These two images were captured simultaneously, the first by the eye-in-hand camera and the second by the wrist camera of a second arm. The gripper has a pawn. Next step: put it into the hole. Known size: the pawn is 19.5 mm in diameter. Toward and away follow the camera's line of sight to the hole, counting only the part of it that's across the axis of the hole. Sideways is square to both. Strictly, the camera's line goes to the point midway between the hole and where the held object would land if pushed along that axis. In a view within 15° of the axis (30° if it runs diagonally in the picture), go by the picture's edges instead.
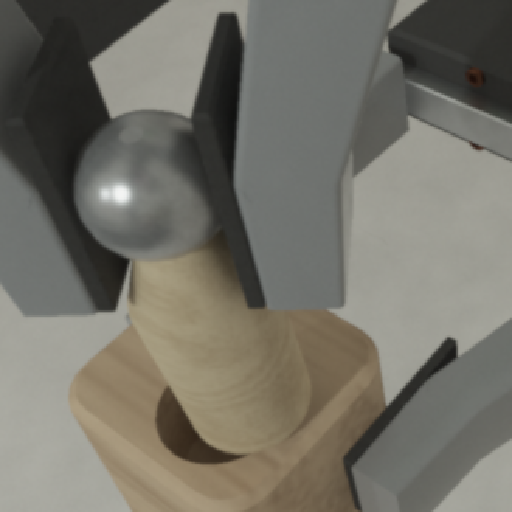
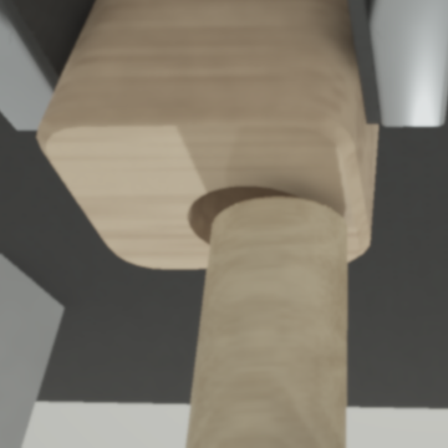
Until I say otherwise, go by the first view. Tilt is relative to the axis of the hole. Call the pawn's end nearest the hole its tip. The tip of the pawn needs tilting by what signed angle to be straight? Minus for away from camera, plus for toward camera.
+6°
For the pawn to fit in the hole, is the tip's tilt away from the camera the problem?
Yes
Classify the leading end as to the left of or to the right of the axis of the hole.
Right
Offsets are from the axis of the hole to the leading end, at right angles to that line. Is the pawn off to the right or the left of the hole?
It's off to the right.
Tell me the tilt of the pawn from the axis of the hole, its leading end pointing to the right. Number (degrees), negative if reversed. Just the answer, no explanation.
3
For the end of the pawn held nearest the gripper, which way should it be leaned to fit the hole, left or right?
right
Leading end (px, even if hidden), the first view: (251,398)
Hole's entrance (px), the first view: (221,406)
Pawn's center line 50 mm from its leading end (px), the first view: (163,206)
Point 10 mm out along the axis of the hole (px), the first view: (207,370)
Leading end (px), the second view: (281,226)
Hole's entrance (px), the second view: (259,225)
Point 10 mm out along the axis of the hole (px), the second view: (247,285)
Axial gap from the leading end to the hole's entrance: 2.2 mm
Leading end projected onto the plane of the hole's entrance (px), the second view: (283,214)
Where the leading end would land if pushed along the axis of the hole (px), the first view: (253,405)
